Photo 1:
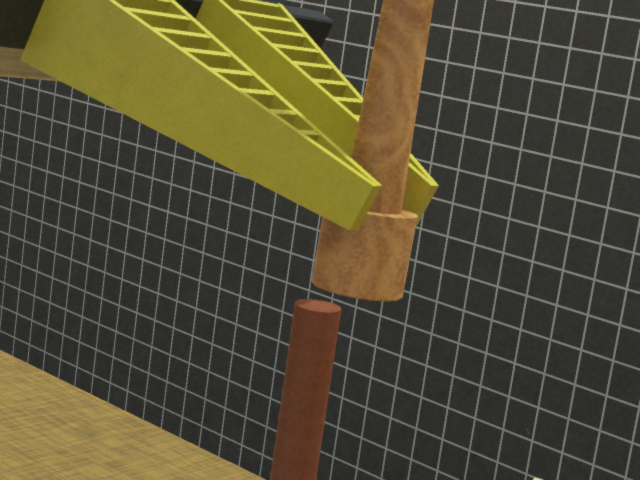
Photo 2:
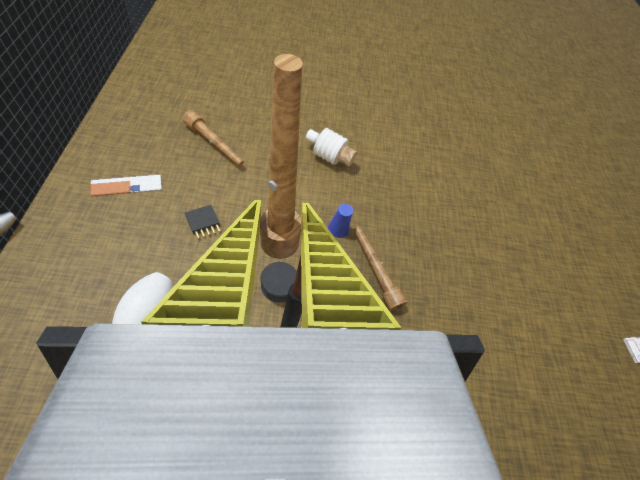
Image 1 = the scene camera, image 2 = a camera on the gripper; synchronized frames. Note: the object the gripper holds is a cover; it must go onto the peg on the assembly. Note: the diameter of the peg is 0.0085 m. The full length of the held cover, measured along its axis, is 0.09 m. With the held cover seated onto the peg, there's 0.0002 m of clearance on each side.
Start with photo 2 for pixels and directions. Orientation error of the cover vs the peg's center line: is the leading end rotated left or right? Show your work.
Leading end at [279, 242]
50 mm back along its center line: [283, 168]
If it were straight, that would be at [290, 169]
The difference has a component of 6.9 px left
At about 2.88 px/mm, that's 6.9 / 2.88 = 2.4 mm
Its top leans asin(2.4 / 50) = 3° that way, so its leading end points right
Answer: right

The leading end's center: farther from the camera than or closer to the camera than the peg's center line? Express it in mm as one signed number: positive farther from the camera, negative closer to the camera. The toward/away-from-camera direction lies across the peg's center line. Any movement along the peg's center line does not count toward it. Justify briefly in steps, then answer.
Photo 2: leading end at [279, 242], peg at [313, 240]
Photo 1: leading end at [356, 289], peg at [318, 305]
Let g be the gap along the axis, d the offset away from photo 2's camera, and s the offset to the right in photo 2
s ≈ -15.2 mm
In photo 2 it looks -5.1 mm out along the axis: 0.54 g + 0.84 d + 0.07 s = -5.1
In photo 1 it looks 4.1 mm out along the axis: 0.97 g - 0.17 d - 0.18 s = 4.1
Solving: g = 0.5 mm, d = -5.1 mm
Answer: -5.1
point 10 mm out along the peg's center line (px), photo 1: [325, 252]
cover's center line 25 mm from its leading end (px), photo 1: [379, 161]
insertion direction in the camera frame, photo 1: [-0.14, 0.97, 0.19]
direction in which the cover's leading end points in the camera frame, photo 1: [-0.17, 0.97, 0.16]
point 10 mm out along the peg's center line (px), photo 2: [316, 229]
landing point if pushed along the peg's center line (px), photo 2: [279, 242]
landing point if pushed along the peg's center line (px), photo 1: [356, 292]
